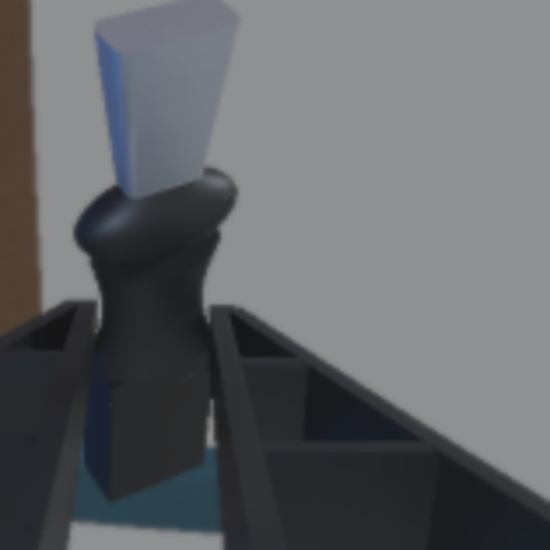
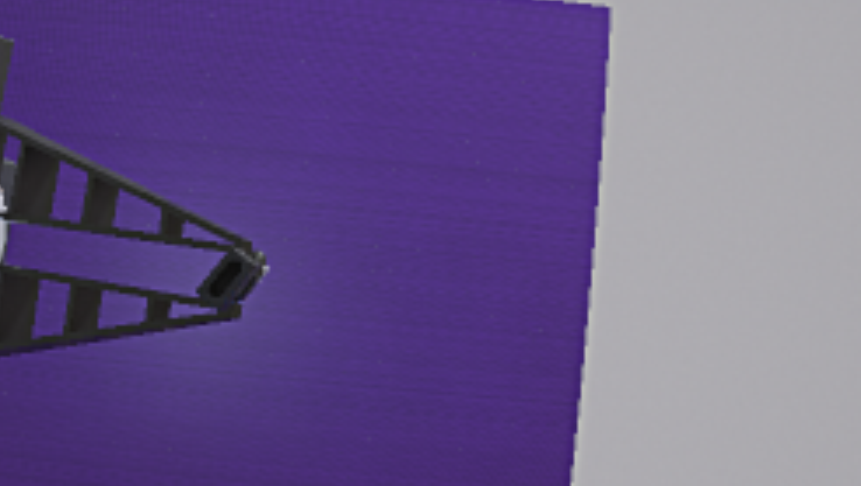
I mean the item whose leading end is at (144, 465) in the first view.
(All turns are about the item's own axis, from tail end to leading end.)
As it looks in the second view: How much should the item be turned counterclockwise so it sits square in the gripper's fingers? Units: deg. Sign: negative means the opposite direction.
+30
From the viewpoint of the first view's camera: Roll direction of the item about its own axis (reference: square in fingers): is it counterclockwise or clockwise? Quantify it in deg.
30 degrees counterclockwise
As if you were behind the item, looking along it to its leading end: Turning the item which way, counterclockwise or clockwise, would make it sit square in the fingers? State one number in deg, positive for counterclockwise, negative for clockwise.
-30
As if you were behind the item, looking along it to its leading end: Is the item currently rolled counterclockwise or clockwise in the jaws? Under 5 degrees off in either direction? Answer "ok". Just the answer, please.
Counterclockwise
